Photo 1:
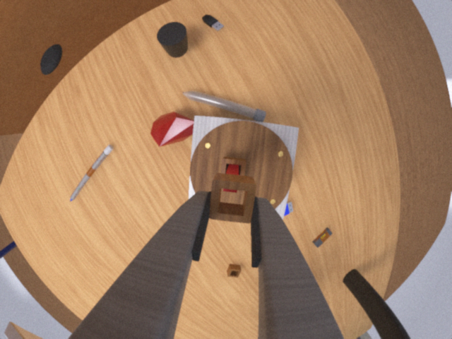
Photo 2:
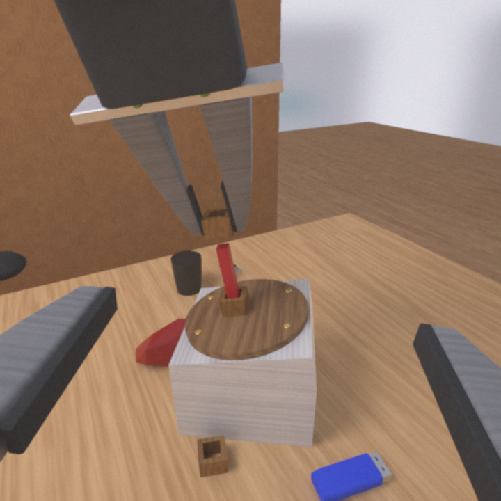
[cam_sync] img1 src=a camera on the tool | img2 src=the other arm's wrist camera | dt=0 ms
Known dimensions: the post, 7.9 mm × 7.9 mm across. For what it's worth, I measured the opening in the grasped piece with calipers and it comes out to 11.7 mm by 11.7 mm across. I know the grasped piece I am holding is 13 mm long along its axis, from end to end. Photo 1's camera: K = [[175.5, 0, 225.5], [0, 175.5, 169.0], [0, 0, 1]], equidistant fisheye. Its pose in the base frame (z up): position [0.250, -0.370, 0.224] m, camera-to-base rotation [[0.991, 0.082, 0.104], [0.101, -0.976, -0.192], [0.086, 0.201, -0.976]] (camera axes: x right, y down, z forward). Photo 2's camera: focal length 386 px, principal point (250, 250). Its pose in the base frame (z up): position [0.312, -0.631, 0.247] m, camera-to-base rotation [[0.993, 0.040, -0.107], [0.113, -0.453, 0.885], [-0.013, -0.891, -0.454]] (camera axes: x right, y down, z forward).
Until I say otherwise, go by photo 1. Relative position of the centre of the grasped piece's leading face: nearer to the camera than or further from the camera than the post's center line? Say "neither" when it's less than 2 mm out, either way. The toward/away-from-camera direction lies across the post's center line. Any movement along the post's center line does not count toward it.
neither
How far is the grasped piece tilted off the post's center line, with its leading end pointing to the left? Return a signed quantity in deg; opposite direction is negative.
1
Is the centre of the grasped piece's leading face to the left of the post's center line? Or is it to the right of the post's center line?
Right
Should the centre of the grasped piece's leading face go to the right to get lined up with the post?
No
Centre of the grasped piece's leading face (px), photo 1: (232, 192)
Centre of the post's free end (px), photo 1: (230, 185)
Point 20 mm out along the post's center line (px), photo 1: (228, 197)
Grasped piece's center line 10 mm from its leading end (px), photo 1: (232, 199)
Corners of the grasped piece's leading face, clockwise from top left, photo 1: (216, 172), (253, 176), (248, 211), (212, 207)
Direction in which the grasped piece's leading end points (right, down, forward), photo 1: [0.06, -0.20, 0.98]
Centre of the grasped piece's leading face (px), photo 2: (221, 231)
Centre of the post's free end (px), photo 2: (222, 246)
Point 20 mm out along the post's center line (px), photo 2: (216, 219)
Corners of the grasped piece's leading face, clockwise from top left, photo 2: (210, 227), (237, 224), (232, 236), (205, 239)
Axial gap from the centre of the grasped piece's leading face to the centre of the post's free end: 10.8 mm
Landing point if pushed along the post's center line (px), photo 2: (224, 246)
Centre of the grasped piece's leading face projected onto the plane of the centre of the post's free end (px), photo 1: (233, 186)
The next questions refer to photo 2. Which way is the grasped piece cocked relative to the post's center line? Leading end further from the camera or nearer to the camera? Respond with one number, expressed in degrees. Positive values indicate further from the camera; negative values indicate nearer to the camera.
1
